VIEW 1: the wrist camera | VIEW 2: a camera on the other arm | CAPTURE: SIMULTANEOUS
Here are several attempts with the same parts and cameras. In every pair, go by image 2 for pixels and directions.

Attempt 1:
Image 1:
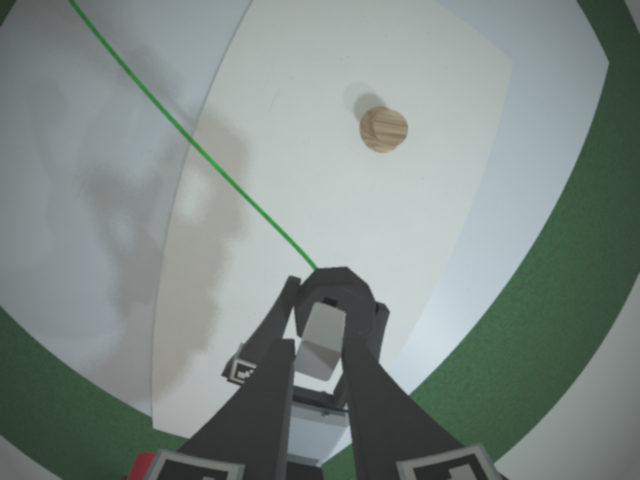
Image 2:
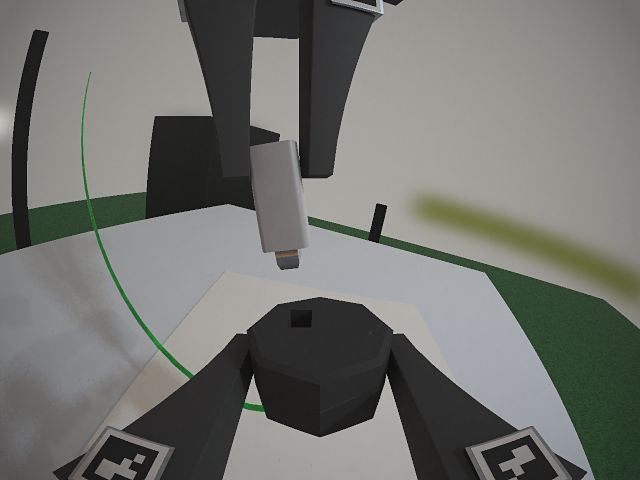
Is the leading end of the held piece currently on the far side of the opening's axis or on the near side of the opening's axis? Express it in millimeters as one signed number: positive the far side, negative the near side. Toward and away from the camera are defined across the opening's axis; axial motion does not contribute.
+5
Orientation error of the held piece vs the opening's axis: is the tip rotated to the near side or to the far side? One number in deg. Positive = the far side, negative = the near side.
-1
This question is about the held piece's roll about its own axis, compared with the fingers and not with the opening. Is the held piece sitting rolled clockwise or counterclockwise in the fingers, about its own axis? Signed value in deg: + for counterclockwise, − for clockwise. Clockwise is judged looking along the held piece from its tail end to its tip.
-20
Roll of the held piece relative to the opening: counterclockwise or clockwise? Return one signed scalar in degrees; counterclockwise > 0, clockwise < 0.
0
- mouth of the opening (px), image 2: (300, 318)
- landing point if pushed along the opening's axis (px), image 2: (293, 310)
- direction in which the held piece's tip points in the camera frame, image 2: [0.13, 0.96, 0.26]

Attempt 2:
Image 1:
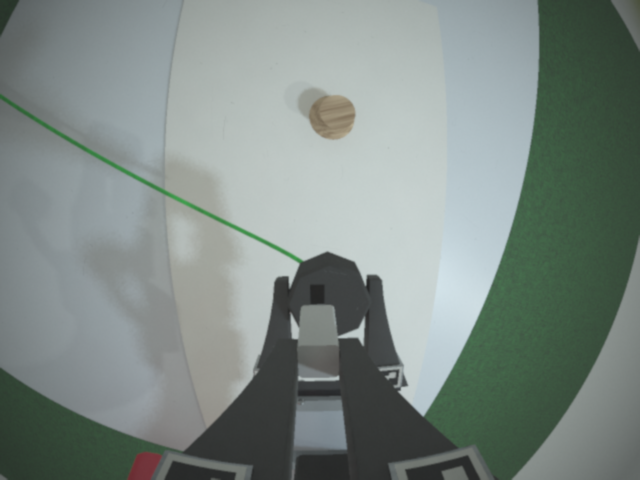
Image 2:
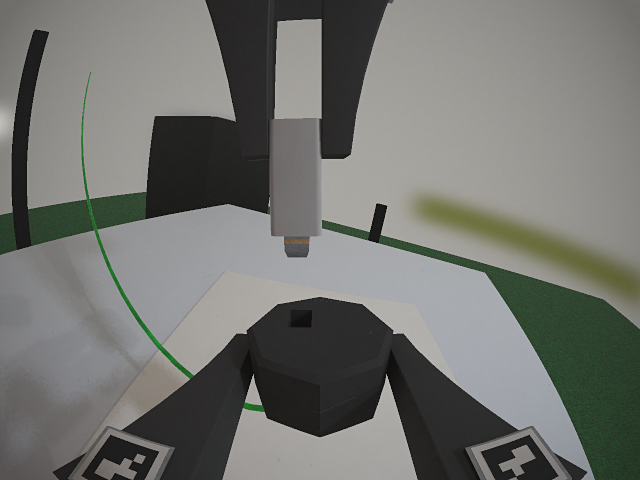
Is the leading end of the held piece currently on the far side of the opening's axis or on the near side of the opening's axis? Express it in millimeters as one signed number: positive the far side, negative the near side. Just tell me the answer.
0
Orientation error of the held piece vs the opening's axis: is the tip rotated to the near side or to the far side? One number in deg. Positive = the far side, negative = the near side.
0
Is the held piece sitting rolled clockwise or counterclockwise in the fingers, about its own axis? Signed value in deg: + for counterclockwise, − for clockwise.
0
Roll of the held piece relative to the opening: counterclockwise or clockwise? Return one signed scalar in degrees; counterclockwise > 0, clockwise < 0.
0
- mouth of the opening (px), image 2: (300, 318)
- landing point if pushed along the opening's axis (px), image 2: (300, 318)
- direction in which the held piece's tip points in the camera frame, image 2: [0.00, 0.96, 0.27]

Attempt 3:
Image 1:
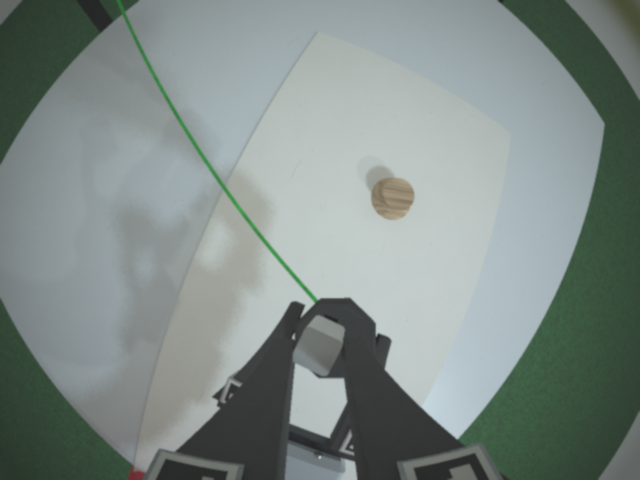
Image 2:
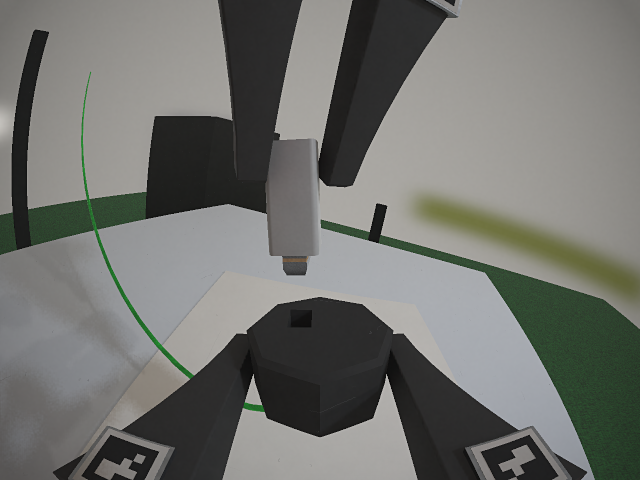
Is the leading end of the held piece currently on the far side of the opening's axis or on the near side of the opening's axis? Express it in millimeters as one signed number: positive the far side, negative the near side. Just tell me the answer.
0
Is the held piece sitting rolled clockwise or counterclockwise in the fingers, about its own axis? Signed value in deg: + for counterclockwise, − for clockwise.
-26
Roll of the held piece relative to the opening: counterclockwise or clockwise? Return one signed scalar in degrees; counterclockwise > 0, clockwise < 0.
-3
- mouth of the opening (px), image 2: (300, 318)
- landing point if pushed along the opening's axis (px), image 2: (299, 318)
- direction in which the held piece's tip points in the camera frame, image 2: [0.02, 0.96, 0.27]

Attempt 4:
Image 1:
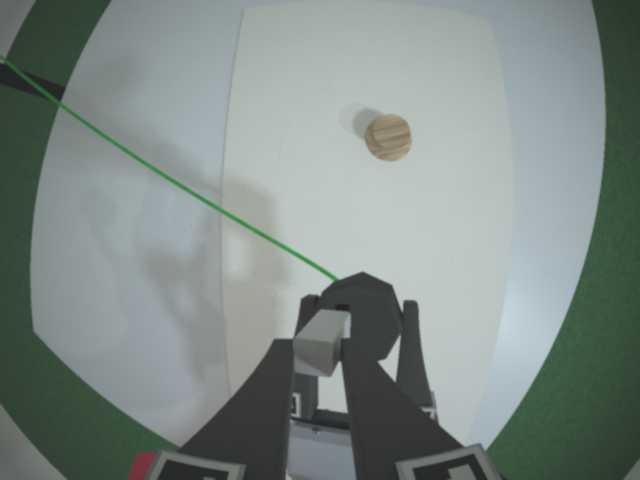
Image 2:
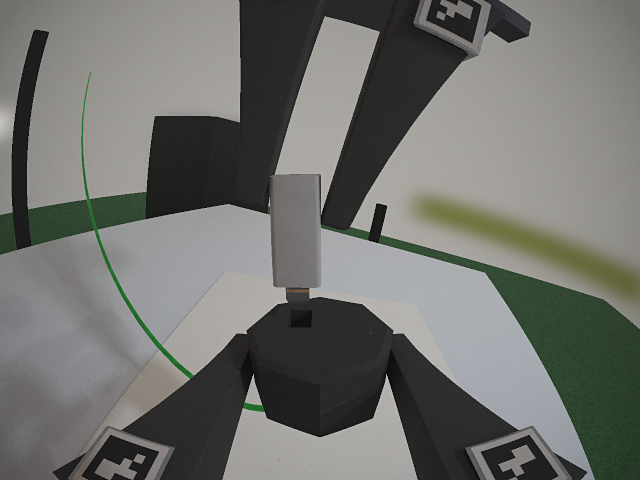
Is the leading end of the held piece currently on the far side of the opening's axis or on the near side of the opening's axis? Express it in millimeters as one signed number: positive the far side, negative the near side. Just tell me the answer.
0
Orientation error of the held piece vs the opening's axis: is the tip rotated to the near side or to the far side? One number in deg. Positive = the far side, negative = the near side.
0
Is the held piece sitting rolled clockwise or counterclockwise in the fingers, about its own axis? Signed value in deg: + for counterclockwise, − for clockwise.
-1
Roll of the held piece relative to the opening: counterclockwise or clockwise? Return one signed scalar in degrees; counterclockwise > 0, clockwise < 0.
0
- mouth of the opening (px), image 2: (300, 318)
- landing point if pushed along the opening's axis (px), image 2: (299, 318)
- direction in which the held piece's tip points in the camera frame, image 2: [0.00, 0.96, 0.27]

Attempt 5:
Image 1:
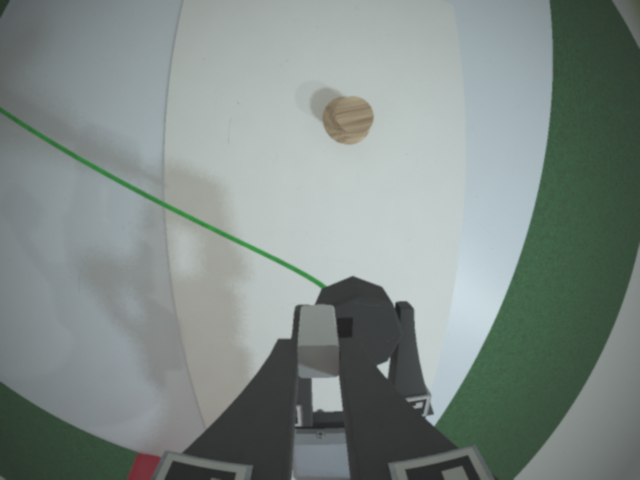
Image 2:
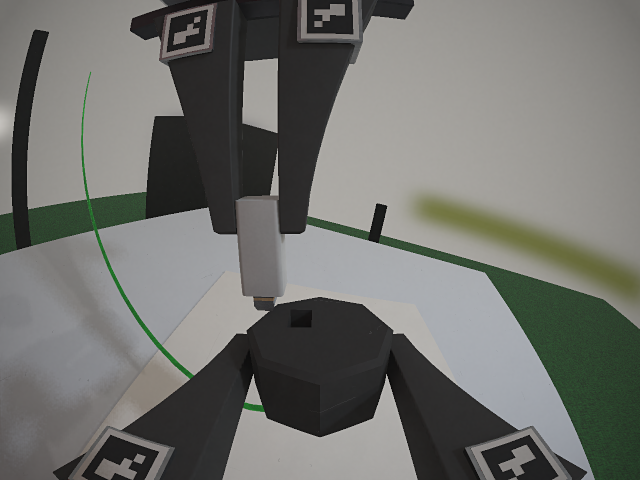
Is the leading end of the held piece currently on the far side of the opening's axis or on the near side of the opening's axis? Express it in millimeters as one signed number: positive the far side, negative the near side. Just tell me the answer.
+9
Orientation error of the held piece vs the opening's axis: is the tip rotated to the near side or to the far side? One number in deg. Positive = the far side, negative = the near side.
0
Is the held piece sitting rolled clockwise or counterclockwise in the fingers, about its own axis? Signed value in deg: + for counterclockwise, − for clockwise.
0
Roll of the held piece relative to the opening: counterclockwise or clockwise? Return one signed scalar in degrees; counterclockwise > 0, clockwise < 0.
0
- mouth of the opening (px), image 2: (300, 318)
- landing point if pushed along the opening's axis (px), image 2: (267, 305)
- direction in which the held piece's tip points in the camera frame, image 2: [0.00, 0.96, 0.27]
